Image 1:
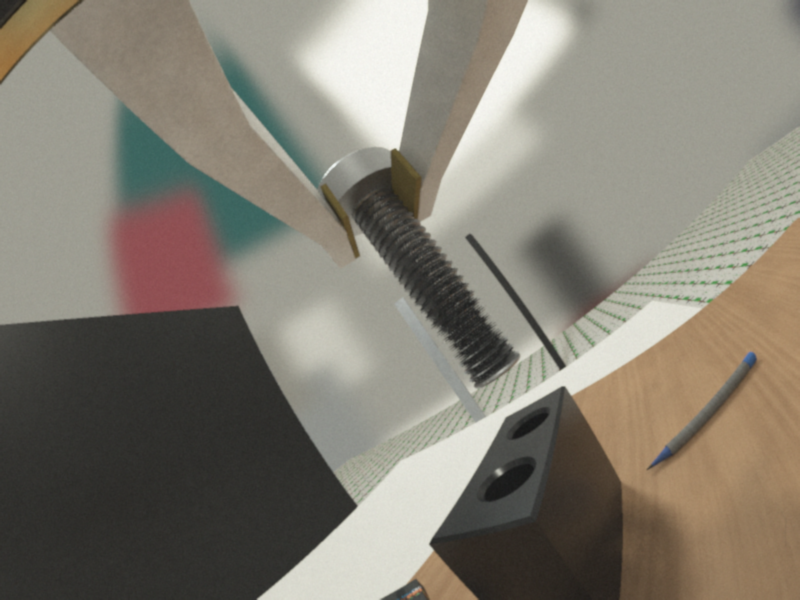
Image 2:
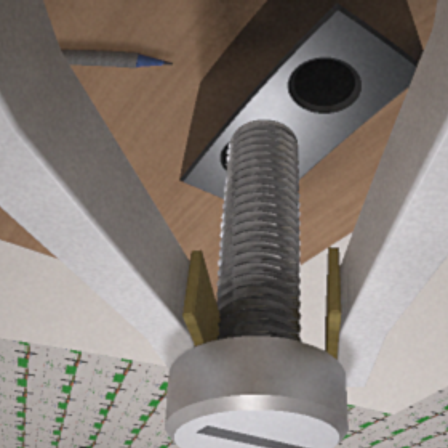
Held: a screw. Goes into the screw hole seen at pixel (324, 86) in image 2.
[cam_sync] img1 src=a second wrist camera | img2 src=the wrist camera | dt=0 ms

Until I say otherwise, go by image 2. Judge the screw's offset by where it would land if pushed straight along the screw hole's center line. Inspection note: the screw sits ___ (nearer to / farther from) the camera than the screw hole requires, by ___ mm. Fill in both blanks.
Nearer to, 2 mm

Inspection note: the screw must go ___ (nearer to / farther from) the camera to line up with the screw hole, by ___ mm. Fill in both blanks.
Farther from, 2 mm

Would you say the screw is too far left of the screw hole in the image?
Yes
